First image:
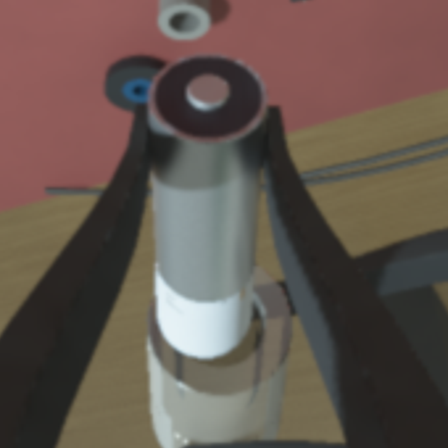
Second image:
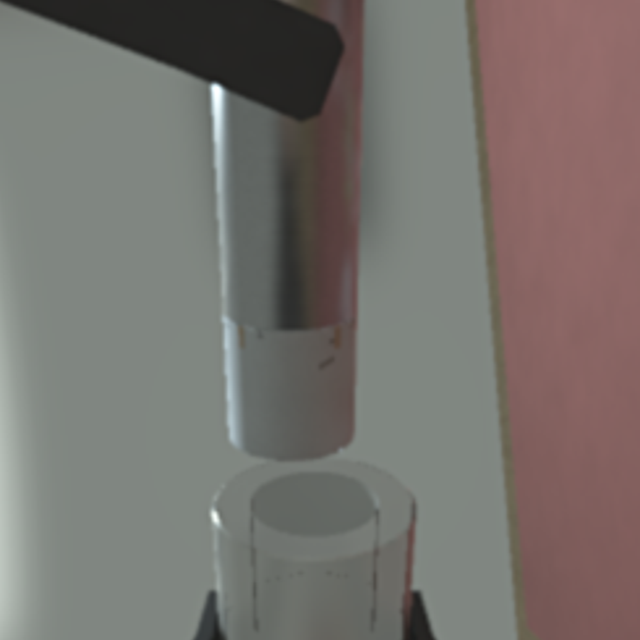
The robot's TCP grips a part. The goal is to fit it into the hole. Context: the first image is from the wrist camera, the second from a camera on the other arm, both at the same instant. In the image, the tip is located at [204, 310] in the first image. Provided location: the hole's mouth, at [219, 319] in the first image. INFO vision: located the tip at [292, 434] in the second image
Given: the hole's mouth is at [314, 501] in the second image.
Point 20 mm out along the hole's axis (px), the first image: [221, 271]
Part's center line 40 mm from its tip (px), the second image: [289, 187]
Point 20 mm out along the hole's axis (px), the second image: [314, 391]
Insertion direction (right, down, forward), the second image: [0.00, 0.91, 0.42]
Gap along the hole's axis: 11 mm
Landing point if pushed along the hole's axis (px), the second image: [293, 491]
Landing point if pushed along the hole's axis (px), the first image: [204, 335]
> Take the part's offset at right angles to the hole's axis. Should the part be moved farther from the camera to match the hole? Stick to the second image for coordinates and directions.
No
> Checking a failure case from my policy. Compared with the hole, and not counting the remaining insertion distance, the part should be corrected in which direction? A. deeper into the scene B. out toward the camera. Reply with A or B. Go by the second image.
B
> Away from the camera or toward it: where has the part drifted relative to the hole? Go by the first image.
Toward it
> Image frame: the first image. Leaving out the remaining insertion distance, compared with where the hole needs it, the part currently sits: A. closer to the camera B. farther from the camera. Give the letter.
A
